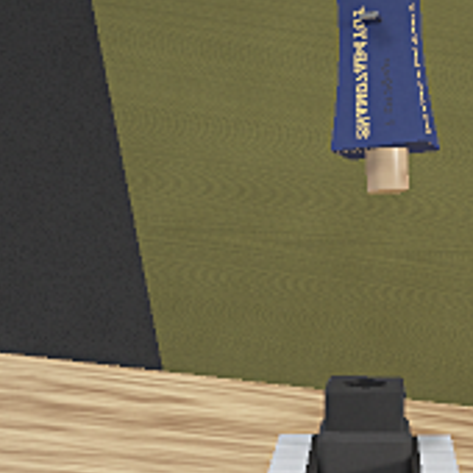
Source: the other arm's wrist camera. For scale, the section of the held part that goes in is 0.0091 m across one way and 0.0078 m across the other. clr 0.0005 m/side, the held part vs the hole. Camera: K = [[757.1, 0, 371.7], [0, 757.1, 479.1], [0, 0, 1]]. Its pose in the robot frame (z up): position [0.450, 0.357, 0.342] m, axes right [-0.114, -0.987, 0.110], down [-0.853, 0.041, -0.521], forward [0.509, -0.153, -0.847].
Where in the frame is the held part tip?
(388, 191)

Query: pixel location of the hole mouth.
(365, 383)

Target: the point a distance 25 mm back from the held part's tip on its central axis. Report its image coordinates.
(381, 43)

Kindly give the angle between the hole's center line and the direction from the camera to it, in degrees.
80°

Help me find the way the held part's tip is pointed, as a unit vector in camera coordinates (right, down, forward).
[0.05, 0.97, 0.25]

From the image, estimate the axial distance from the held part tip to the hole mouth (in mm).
37 mm

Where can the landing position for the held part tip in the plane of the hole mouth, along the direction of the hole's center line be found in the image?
(385, 387)

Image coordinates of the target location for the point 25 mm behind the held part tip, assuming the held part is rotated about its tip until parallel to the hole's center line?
(390, 41)

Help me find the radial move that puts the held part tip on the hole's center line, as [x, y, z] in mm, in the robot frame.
[3.7, 3.5, -3.3]

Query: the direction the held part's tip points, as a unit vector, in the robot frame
[-0.70, -0.05, -0.71]

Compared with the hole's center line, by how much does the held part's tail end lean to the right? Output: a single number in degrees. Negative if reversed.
-4

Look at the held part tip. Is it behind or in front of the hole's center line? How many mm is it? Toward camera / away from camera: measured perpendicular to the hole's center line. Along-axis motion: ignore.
Can't tell exactly from this view: probably between 7 mm in front and 6 mm behind. I'd look again from closer, or from another side.

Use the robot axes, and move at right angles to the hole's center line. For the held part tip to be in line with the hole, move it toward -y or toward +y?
+y

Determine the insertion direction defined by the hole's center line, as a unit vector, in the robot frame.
[-0.66, 0.00, -0.75]

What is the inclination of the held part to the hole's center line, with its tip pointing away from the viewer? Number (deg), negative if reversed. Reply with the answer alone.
-3

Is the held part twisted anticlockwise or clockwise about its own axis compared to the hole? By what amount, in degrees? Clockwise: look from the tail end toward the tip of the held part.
Clockwise, 17°
